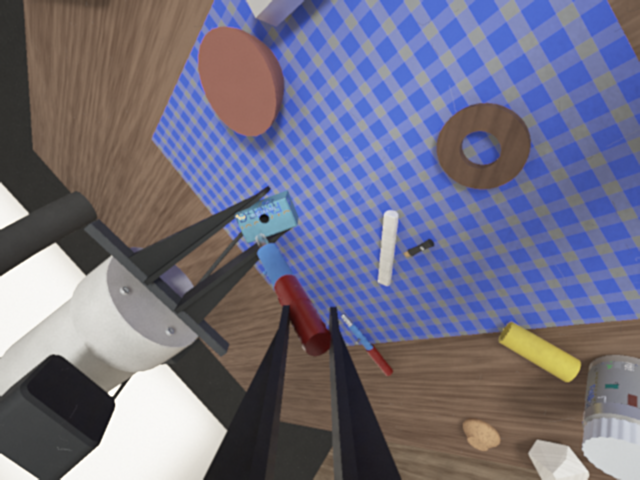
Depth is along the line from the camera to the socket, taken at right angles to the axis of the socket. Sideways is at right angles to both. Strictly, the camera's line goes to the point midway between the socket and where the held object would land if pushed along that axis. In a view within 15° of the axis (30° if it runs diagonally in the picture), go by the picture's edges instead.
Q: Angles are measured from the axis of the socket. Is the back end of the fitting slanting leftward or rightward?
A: It slants rightward.
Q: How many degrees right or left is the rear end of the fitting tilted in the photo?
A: 20° right.
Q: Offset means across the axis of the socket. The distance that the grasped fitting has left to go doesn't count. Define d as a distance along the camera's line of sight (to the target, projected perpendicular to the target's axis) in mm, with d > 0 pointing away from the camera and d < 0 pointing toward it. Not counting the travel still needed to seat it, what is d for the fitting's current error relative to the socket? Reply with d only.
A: 5.0
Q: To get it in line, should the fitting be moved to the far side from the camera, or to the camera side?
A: To the camera side, 5.0 mm.
